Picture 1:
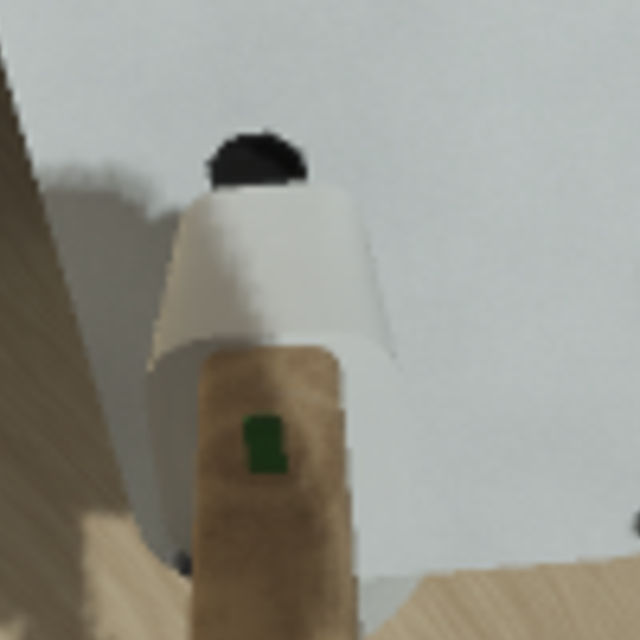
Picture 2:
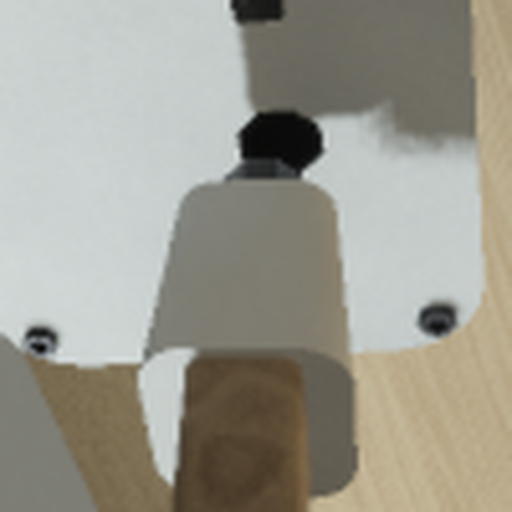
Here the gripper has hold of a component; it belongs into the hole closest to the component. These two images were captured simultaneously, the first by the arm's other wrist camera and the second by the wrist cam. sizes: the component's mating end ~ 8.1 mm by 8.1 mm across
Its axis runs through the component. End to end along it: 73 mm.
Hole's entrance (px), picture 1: (257, 174)
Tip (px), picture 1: (275, 219)
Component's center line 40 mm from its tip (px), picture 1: (280, 552)
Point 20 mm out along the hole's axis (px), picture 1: (256, 316)
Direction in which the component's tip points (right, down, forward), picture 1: [0.08, -0.52, 0.85]
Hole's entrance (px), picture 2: (280, 143)
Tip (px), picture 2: (263, 186)
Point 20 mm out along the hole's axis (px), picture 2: (275, 274)
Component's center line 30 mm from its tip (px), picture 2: (250, 423)
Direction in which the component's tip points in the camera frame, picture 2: [0.13, -0.71, 0.69]
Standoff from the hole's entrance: 7.0 mm
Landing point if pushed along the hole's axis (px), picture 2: (265, 143)
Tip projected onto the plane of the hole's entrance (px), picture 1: (274, 173)
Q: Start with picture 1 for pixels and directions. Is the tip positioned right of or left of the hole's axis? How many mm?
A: Right, 1.6 mm
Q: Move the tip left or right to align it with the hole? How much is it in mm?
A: Left, 1.6 mm
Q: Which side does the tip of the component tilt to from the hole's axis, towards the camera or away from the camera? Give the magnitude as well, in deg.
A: Away, 3 deg
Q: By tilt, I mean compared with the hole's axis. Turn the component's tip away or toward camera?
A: toward
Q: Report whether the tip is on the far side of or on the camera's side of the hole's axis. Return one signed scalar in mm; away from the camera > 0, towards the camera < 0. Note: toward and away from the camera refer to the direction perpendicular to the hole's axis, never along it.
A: -0.1
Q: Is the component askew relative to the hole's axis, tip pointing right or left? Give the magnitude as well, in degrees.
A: 0 deg
